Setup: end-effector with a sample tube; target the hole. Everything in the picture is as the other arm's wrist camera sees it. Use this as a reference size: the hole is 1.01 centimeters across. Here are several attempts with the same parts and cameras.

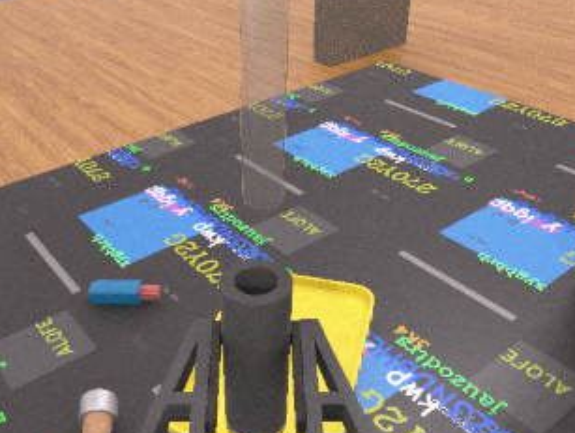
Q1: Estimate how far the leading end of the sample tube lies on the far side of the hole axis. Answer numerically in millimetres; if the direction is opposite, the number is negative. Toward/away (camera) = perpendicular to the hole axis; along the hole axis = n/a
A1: 0
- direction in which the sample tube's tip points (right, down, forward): [0.00, 0.81, 0.59]
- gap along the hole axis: 21 mm

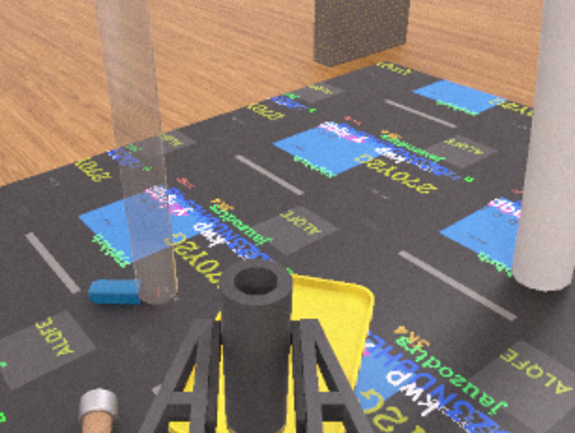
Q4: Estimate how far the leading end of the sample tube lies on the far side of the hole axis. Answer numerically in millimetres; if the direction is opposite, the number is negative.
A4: -4
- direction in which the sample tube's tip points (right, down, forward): [0.00, 0.82, 0.58]
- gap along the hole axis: 2 mm

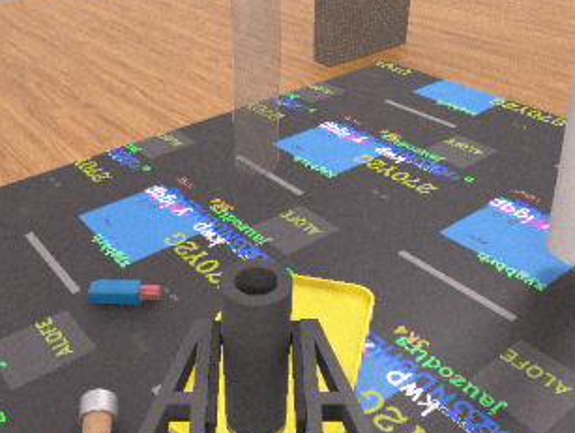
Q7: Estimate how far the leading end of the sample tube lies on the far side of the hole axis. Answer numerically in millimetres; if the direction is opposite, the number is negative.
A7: 0
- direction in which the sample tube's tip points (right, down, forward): [0.00, 0.81, 0.59]
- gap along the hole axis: 29 mm

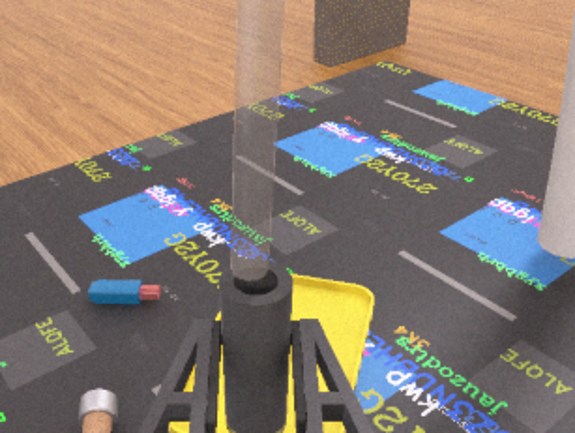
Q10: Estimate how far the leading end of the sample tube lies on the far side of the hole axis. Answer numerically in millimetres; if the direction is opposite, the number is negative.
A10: 0
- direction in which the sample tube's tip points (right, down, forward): [-0.04, 0.85, 0.52]
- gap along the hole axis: 3 mm

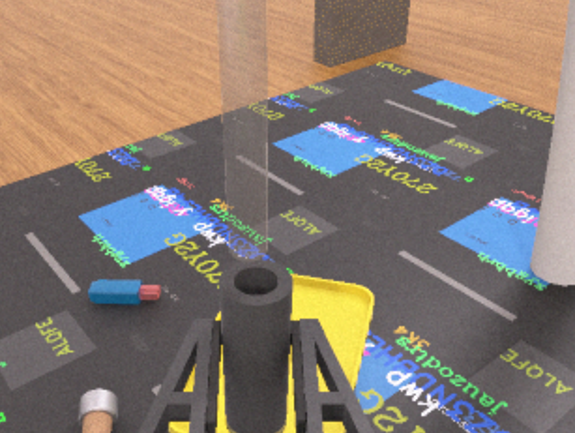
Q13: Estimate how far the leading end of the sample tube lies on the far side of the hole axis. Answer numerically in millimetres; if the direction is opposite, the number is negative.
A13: 0
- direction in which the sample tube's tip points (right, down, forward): [0.02, 0.81, 0.58]
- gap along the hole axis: 8 mm

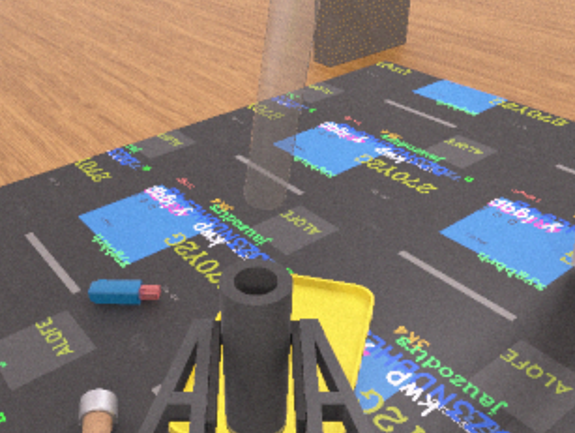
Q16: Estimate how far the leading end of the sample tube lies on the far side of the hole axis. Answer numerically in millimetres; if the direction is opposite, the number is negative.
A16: 0
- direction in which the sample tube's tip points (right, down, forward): [-0.13, 0.81, 0.57]
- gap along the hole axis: 21 mm

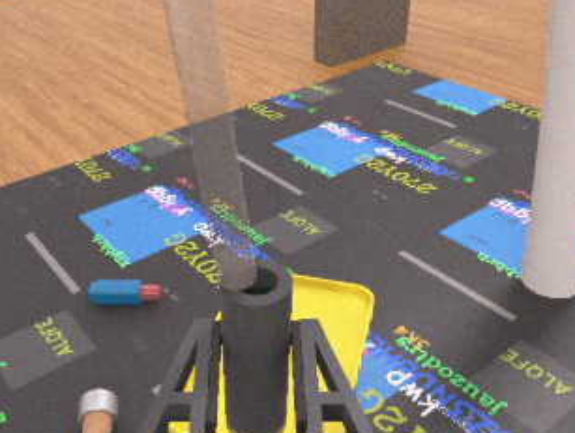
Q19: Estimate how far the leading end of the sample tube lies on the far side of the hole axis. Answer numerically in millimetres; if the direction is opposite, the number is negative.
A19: 0
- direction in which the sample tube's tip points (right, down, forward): [0.12, 0.81, 0.57]
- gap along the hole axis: 1 mm

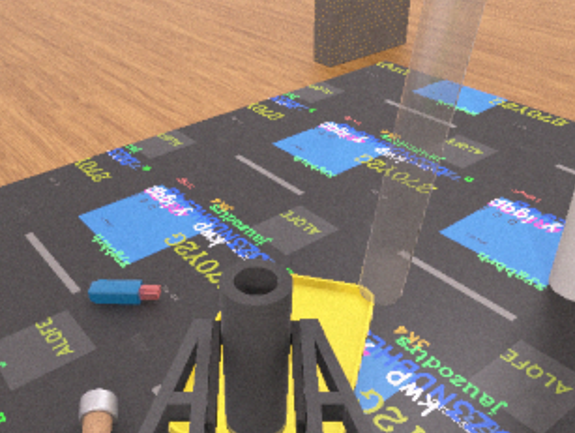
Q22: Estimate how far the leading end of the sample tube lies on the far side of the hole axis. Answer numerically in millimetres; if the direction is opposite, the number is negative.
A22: -12
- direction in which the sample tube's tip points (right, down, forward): [-0.08, 0.80, 0.59]
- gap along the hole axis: 9 mm
